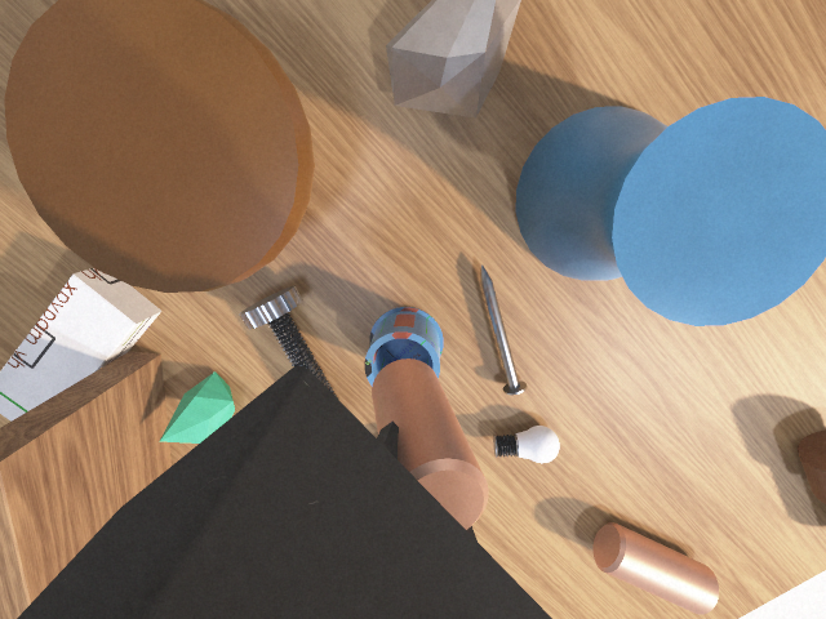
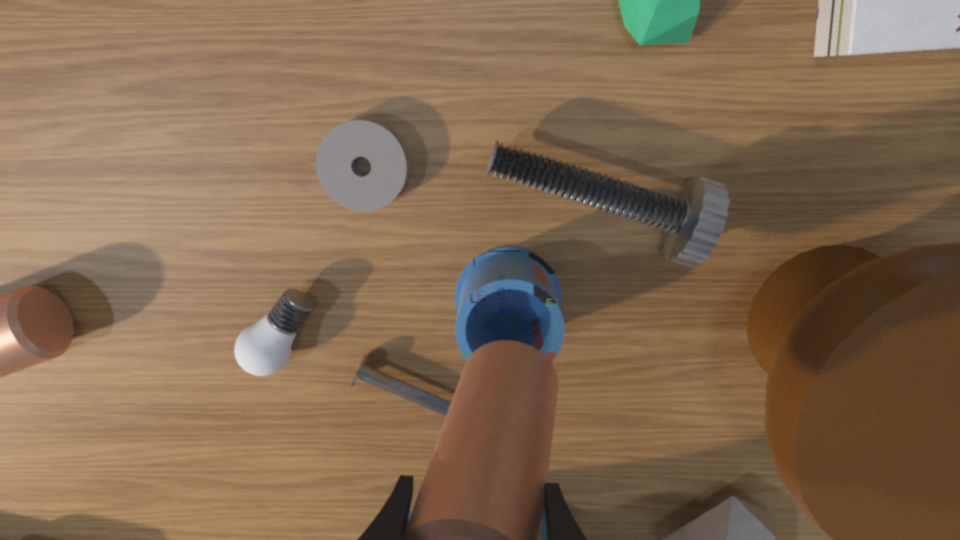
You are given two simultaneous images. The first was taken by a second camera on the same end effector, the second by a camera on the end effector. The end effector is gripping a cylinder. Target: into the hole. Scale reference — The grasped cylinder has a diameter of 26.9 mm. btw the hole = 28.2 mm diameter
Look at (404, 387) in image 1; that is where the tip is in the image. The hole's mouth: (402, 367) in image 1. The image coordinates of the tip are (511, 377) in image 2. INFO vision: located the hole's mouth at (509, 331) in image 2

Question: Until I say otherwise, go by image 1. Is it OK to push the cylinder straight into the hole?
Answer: Not yet. Swing the cylinder's back end 12 degrees to the left, pivoting on its tip. Move the cylinder 2.4 mm to the left and 2.9 mm away from the viewer. Then guide it straight in.
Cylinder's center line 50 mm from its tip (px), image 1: (429, 467)
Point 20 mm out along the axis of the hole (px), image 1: (398, 387)
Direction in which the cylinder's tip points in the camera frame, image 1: [-0.19, -0.31, 0.93]
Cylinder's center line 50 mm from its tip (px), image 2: (478, 514)
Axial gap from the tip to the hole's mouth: 24.3 mm
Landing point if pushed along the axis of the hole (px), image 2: (509, 342)
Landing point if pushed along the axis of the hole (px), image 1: (408, 362)
